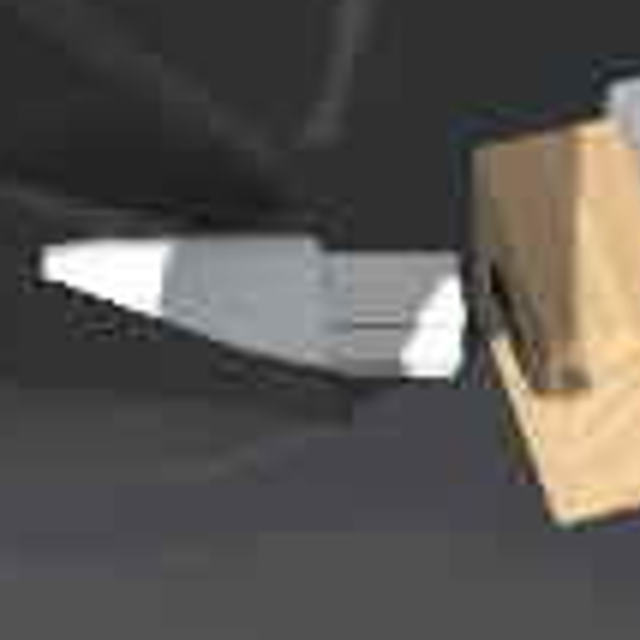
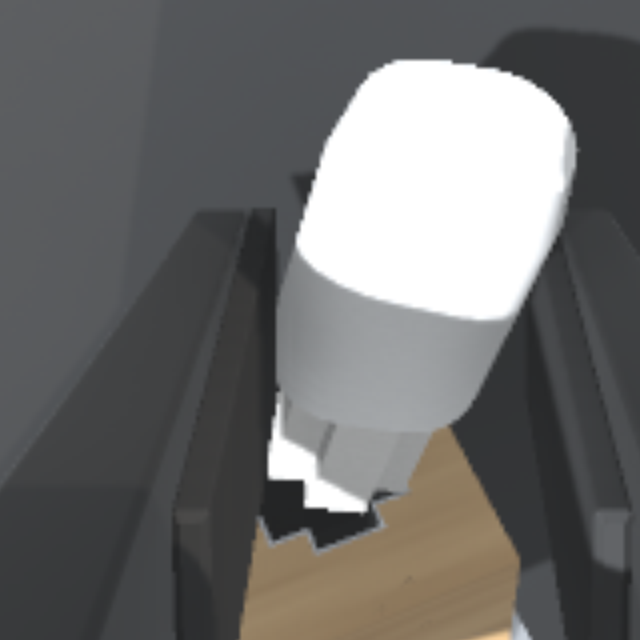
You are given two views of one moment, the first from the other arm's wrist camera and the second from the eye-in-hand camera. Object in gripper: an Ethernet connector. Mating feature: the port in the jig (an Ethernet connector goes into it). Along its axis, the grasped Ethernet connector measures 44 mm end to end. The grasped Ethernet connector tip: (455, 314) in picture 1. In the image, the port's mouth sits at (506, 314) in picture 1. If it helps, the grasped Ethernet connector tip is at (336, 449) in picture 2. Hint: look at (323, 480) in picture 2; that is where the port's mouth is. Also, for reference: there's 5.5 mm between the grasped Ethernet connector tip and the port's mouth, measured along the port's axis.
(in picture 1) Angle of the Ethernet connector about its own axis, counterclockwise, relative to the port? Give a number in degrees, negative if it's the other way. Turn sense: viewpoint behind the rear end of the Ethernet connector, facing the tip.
-24.0
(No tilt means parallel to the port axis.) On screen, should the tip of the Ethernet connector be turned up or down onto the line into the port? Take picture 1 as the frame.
up
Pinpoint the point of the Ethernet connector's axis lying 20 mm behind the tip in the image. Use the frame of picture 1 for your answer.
(271, 317)
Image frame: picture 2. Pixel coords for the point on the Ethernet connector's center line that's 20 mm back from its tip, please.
(387, 323)
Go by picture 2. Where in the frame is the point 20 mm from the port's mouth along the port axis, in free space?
(320, 341)
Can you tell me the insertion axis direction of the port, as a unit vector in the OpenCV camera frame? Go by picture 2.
[-0.02, 0.77, 0.64]
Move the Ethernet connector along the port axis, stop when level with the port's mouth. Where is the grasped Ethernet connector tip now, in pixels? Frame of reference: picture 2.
(336, 484)
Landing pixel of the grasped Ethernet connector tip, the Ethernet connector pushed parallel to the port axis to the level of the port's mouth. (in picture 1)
(504, 303)
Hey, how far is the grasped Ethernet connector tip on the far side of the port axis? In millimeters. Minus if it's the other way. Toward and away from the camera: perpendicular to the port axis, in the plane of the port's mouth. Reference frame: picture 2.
0
